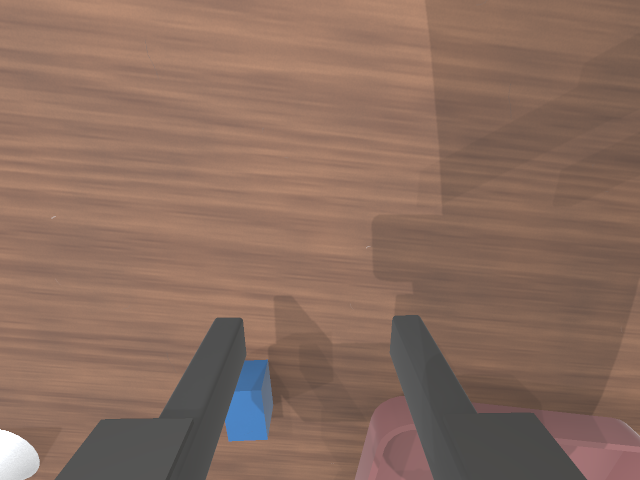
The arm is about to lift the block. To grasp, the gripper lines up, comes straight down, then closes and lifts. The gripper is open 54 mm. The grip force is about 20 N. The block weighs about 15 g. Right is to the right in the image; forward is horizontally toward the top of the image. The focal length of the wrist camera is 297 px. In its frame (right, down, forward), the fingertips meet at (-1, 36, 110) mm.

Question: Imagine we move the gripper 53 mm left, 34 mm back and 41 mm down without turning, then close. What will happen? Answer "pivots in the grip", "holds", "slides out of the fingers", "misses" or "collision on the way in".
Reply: misses
